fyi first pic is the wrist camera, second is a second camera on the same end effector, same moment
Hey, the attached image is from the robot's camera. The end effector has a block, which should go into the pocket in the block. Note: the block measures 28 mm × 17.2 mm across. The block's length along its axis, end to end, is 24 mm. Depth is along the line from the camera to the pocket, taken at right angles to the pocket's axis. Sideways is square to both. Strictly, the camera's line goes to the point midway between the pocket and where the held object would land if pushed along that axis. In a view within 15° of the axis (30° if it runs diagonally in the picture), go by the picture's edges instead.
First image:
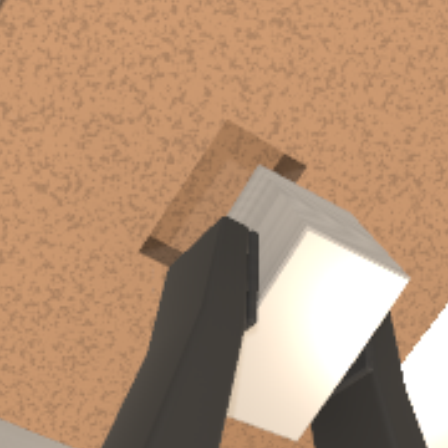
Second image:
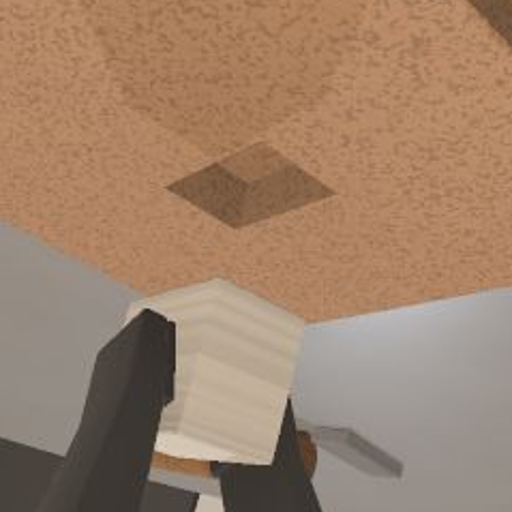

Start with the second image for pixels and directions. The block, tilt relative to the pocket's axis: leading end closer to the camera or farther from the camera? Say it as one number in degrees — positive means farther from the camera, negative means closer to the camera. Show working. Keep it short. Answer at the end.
Leading end at (213, 308)
20 mm back along its center line: (182, 423)
If it were straight, that would be at (181, 422)
The difference has a component of 1.0 px farther from the camera
At about 1.15 px/mm, that's 1.0 / 1.15 = 0.9 mm
Its back end leans asin(0.9 / 20) = 3° that way, so its leading end points closer to the camera
Final answer: -3
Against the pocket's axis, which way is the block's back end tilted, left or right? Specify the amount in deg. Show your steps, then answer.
Leading end at (213, 308)
20 mm back along its center line: (182, 423)
If it were straight, that would be at (181, 422)
The difference has a component of 1.6 px right
At about 6.27 px/mm, that's 1.6 / 6.27 = 0.3 mm
Its back end leans asin(0.3 / 20) = 1° that way, so its leading end points left
Final answer: Right, 1°
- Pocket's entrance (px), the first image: (223, 209)
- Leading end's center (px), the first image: (256, 264)
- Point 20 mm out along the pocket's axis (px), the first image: (251, 261)
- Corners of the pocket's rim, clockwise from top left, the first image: (227, 119), (307, 166), (219, 292), (138, 252)
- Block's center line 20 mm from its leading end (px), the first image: (293, 328)
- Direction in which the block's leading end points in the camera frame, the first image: [-0.24, -0.29, 0.92]
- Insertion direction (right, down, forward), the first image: [-0.25, -0.33, 0.91]
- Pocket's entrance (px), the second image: (246, 190)
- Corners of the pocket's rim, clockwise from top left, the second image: (164, 187), (260, 140), (337, 193), (235, 229)
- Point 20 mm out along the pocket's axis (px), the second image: (218, 290)
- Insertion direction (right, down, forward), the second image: [0.28, -0.87, 0.41]
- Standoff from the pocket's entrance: 22.9 mm
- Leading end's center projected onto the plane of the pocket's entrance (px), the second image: (246, 192)
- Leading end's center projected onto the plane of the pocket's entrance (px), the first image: (223, 204)
